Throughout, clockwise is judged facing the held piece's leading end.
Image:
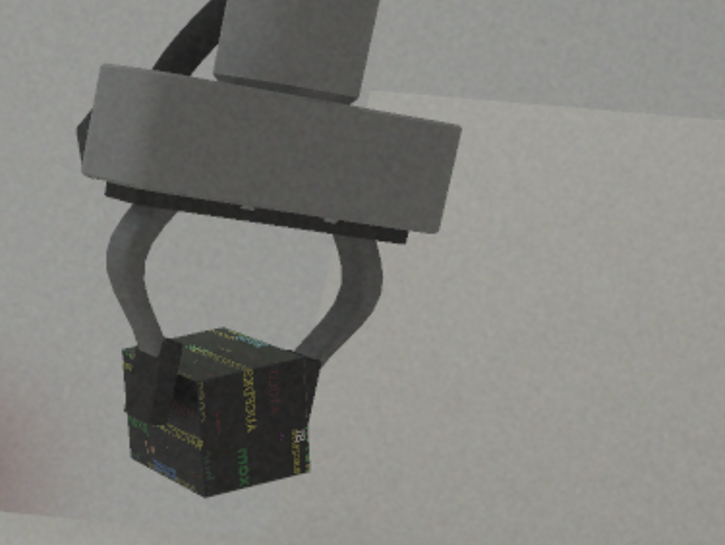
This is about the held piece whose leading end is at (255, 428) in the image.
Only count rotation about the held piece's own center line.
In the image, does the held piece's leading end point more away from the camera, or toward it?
toward
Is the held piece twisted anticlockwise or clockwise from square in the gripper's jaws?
anticlockwise
